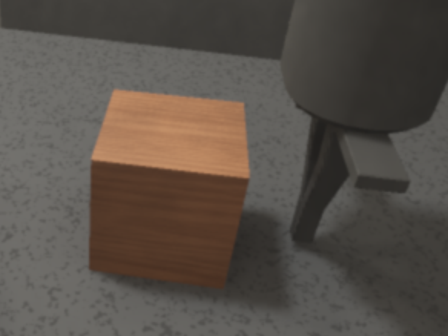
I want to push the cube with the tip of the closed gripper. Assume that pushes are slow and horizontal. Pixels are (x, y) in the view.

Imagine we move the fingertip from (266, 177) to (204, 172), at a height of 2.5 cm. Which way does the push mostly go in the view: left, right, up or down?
left

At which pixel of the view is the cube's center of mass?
(166, 185)

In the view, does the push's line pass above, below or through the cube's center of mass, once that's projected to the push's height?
Above it

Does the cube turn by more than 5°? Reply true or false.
true
